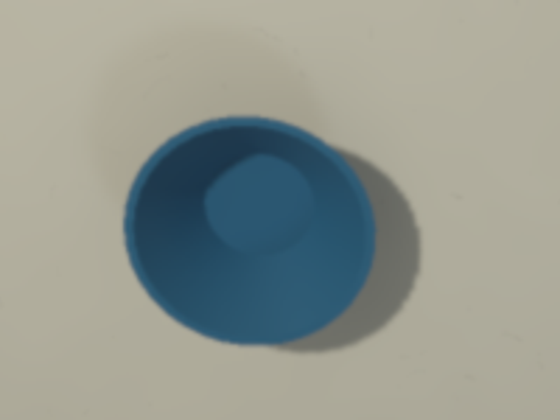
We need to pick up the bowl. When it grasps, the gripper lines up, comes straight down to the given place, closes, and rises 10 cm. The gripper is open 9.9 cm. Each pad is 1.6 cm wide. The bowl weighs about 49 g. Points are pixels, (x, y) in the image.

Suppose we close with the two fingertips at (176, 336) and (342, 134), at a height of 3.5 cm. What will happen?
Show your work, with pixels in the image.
Way in: clear.
Between the pads: nothing. They close 0.3 cm short of it.
Answer: The fingers miss it, and close on air.
